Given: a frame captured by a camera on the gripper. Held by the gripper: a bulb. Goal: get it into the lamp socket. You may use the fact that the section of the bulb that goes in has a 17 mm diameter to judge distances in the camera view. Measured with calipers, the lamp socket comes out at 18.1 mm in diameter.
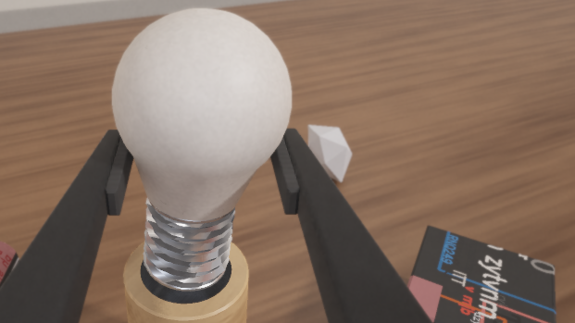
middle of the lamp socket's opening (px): [186, 267]
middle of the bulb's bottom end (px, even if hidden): [185, 261]
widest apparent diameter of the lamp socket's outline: 91 px
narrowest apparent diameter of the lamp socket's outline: 66 px
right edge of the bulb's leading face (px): [223, 262]
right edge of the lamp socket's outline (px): [231, 266]
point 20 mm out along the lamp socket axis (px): [183, 183]
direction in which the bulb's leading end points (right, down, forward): [-0.09, 0.89, 0.44]

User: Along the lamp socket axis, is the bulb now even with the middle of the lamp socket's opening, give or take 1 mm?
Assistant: yes
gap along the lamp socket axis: 0.001 m
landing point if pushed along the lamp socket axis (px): [185, 264]
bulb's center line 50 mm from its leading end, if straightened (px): [178, 11]

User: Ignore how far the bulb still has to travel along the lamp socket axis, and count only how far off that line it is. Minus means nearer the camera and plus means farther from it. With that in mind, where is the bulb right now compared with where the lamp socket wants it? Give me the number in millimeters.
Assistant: +1 mm

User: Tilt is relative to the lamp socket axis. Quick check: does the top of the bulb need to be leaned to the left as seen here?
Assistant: Yes.

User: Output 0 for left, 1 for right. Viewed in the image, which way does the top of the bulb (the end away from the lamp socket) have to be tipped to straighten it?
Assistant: 0
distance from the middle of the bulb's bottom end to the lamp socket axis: 0.001 m
